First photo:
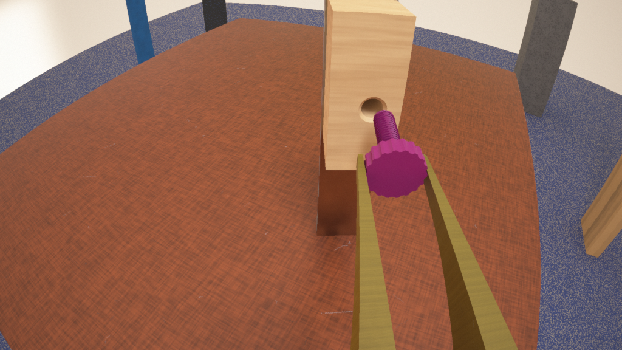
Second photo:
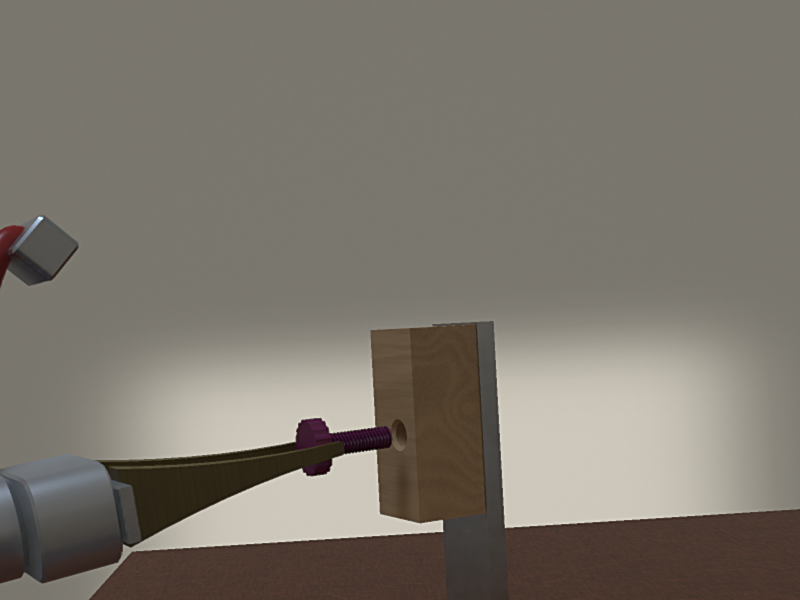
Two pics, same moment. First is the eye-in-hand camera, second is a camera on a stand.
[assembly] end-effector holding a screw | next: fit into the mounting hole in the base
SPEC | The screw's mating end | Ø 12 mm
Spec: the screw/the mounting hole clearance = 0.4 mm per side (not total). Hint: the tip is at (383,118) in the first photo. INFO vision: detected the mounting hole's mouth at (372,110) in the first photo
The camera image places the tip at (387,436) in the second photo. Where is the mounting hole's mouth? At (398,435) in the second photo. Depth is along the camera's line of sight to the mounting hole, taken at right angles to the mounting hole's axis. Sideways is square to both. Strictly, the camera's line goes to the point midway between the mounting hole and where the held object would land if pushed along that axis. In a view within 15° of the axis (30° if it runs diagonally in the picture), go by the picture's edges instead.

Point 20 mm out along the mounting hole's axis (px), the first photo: (379,129)
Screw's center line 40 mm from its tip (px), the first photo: (394,167)
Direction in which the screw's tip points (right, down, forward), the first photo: [0.06, -0.67, 0.74]
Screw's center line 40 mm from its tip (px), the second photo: (316,446)
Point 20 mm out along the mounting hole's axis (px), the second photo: (365,438)
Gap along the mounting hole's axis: 9.4 mm
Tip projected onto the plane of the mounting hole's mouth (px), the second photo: (403,435)
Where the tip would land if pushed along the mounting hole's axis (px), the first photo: (380,110)
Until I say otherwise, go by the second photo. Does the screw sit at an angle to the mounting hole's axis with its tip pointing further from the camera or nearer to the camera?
Nearer
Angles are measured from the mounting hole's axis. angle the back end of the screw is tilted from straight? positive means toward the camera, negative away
-3.5°
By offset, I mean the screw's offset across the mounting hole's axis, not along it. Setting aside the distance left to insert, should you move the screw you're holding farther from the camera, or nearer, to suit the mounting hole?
Farther
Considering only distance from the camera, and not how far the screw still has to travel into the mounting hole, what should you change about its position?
Move it farther from the camera
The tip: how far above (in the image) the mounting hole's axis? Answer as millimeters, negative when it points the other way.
-0.4
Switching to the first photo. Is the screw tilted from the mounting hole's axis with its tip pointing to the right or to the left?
Right
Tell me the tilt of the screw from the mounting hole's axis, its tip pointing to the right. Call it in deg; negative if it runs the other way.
3.7
